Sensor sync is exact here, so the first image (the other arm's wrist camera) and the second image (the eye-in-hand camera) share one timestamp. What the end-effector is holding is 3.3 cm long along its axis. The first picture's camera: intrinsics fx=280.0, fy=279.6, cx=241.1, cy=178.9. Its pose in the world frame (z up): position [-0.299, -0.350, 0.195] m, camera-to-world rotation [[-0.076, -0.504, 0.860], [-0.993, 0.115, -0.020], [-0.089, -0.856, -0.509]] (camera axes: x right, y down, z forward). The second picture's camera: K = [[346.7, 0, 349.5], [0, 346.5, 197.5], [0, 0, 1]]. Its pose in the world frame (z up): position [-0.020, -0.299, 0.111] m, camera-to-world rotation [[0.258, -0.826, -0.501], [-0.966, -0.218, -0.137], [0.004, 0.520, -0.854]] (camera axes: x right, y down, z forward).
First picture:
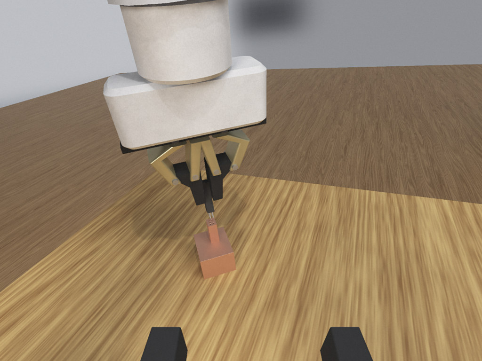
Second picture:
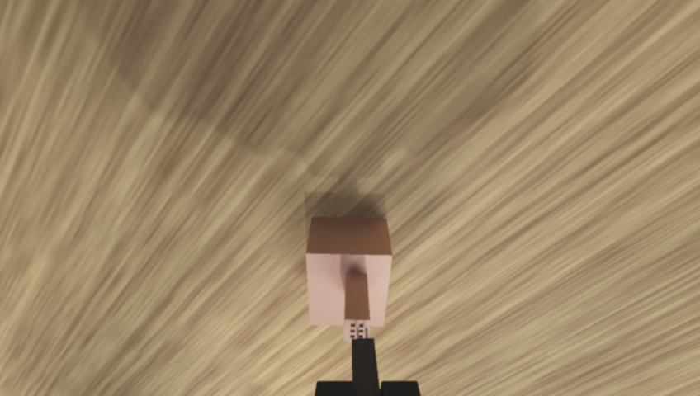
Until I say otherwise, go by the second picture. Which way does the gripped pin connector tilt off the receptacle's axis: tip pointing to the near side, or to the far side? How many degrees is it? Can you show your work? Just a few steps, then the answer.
If it were straight, the gripped pin connector would be seen about 53° from end-on
It's seen about 41° from end-on
Its tail end leans 53 - 41 = 12° to the near side, so its tip points to the far side
=> 12 deg to the far side

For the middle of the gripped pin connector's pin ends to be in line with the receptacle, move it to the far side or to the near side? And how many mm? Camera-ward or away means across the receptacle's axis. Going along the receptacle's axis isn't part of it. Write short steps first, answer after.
The second picture: tip at [361, 335], receptacle at [356, 331]
The first picture: tip at [211, 216], receptacle at [211, 221]
Let g be the gap along the axis, d the offset away from the second picture's camera, and s the offset to the right in the second picture
s ≈ 1.4 mm
In the second picture it looks 1.3 mm out along the axis: 0.79 g + 0.61 d = 1.3
In the first picture it looks 4.5 mm out along the axis: 0.79 g - 0.61 d + 0.1 s = 4.5
Solving: g = 3.6 mm, d = -2.5 mm
=> 2.5 mm to the far side

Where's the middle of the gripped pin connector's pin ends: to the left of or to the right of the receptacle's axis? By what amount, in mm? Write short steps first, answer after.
Tip at [361, 335], receptacle at [356, 331]
Gap along the axis ≈ 3.6 mm
Pushed straight in, it lands at [361, 325]
Its miss has a component of 4.5 px right
Scale that way ≈ 3.3 px/mm
Offset = 4.5 / 3.3 = 1.4 mm
=> 1.4 mm right

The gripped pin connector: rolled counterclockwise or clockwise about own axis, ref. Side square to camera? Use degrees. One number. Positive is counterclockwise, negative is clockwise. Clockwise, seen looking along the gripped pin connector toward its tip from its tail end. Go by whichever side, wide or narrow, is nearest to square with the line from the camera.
-4

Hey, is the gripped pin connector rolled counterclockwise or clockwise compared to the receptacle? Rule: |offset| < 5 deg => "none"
none

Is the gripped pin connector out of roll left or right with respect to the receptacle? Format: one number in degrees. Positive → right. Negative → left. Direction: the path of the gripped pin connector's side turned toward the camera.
-2
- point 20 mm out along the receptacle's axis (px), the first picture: [207, 203]
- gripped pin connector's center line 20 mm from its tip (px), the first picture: [207, 195]
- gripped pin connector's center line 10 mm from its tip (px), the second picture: [363, 362]
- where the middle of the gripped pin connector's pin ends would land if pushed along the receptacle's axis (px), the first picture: [211, 219]
